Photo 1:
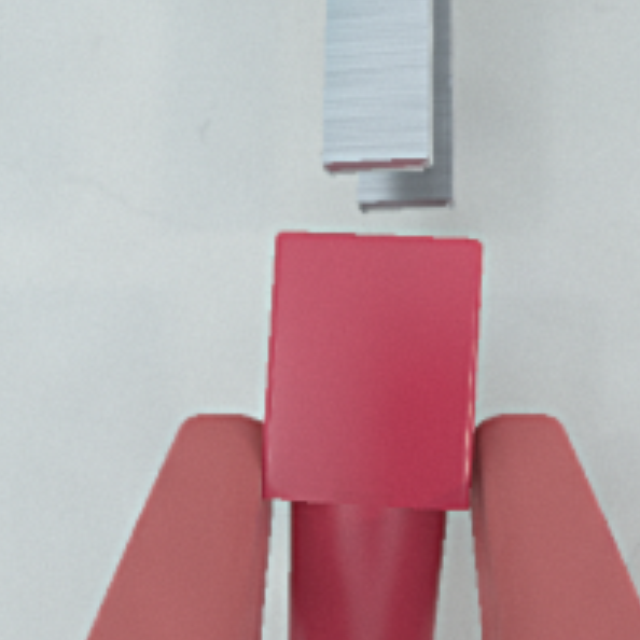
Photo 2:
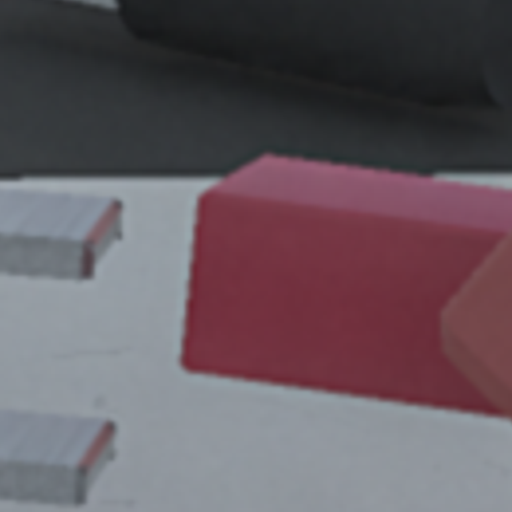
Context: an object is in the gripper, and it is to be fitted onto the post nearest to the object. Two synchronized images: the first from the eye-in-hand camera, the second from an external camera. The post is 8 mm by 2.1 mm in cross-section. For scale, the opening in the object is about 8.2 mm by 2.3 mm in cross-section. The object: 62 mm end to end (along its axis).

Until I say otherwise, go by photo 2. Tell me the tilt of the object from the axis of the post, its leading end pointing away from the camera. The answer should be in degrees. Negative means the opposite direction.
+2
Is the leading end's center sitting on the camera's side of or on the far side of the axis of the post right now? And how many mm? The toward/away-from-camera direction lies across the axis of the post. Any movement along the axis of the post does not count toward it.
Far side, 0.5 mm
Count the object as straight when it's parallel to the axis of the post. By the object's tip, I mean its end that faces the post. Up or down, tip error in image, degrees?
Up 3°
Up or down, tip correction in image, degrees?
Down 3°
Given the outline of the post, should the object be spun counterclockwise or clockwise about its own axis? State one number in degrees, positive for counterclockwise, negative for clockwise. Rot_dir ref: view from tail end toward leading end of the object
+7
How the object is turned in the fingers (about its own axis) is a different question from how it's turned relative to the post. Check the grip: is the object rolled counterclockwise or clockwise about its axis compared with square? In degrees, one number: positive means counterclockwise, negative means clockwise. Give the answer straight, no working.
+5
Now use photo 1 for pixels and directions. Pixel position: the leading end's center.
(383, 244)
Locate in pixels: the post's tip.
(377, 170)
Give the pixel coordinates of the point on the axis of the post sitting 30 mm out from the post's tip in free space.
(371, 575)
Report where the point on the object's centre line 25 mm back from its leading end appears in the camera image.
(364, 581)
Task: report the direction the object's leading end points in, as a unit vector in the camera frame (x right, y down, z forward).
[0.06, -1.00, 0.00]
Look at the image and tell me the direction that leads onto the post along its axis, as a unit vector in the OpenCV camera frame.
[0.01, -1.00, 0.05]
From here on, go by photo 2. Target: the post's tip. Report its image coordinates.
(108, 239)
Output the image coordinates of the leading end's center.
(220, 261)
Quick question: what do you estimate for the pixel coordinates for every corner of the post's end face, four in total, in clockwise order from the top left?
(124, 199), (123, 237), (91, 280), (92, 241)
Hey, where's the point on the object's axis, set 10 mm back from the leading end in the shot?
(420, 289)
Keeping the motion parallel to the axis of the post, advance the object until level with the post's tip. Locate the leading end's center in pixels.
(109, 251)
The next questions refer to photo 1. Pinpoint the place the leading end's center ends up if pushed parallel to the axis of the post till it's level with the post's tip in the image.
(383, 172)
